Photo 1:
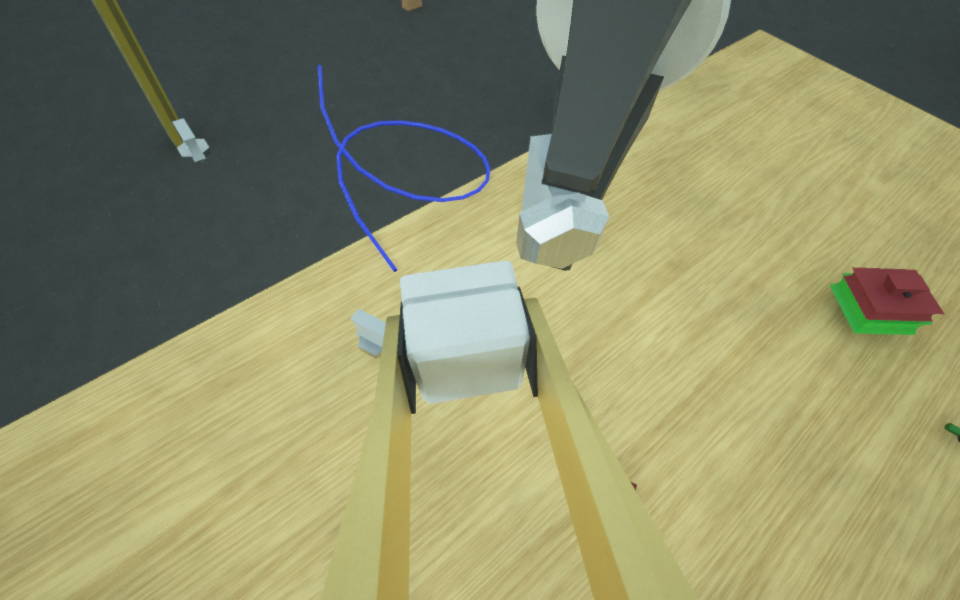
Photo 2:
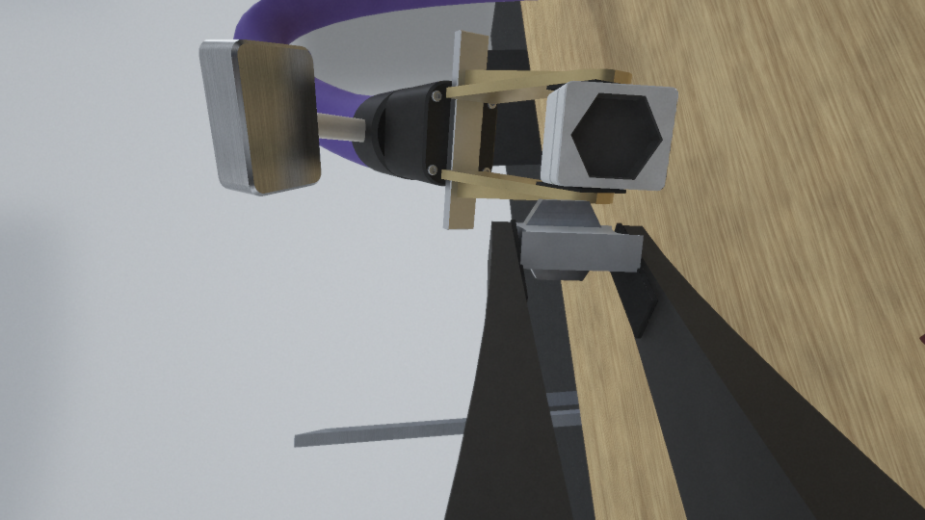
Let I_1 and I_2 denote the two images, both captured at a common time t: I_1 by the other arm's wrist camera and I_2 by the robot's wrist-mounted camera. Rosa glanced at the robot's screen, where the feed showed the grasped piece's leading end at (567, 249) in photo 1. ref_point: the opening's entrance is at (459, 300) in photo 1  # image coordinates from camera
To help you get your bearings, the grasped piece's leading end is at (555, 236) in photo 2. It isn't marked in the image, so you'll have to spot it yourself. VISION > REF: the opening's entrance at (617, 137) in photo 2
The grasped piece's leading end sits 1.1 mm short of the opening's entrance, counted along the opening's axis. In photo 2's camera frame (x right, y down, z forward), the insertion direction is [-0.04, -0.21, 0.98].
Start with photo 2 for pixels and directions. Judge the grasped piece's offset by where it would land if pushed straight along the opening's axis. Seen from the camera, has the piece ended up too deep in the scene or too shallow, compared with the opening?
Too shallow
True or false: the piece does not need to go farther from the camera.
False
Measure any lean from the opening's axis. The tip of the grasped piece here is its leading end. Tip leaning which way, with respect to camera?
Away from the camera.
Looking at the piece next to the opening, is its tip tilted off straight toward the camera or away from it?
Its tip is tilted off away from the camera.
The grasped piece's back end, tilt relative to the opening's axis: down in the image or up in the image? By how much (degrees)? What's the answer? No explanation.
Up, 1°
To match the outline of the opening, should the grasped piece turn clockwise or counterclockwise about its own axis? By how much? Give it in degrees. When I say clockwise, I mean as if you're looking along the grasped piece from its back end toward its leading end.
Clockwise, 1°
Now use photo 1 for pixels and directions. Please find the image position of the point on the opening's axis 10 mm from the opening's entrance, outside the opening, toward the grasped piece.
(454, 271)
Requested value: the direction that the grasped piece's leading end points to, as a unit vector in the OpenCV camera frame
[0.19, 0.85, -0.49]
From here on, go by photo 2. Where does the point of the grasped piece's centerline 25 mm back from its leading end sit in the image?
(578, 250)
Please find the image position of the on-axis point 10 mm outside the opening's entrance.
(631, 135)
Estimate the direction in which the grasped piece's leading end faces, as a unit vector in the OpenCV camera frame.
[-0.02, -0.18, 0.98]
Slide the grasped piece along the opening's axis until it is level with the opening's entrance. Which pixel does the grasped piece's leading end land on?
(554, 236)
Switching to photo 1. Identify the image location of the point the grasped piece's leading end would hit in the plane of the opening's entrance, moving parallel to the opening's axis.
(568, 252)
